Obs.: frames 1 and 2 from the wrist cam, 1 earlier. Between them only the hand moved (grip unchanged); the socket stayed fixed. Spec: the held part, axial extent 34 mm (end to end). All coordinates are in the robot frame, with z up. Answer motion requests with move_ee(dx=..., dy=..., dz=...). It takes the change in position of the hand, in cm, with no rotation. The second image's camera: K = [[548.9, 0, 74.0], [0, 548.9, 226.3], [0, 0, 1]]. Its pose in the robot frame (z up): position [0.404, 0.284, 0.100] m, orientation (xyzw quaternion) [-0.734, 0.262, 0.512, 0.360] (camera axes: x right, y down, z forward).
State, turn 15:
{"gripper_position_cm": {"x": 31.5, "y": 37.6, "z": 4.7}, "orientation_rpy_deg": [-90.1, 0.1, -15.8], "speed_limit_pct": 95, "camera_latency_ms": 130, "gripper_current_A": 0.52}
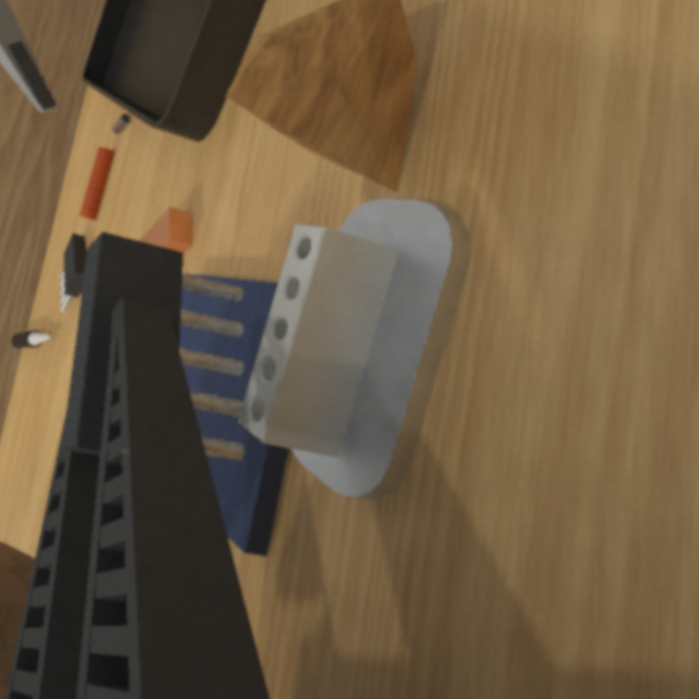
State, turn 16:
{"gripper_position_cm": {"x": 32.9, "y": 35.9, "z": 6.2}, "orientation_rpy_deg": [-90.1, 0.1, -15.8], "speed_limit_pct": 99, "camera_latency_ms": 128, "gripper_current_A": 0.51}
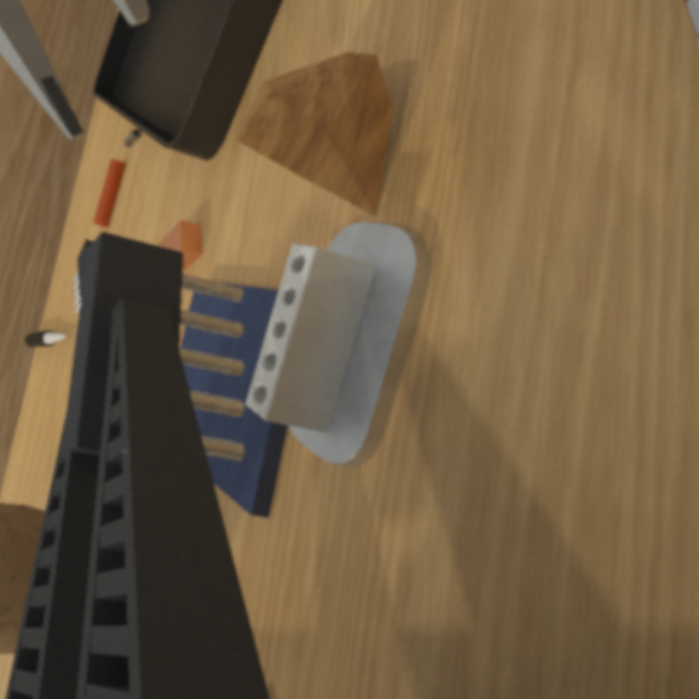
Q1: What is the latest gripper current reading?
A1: 0.51 A

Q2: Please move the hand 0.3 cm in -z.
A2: move_ee(dx=0.0, dy=0.0, dz=-0.3)
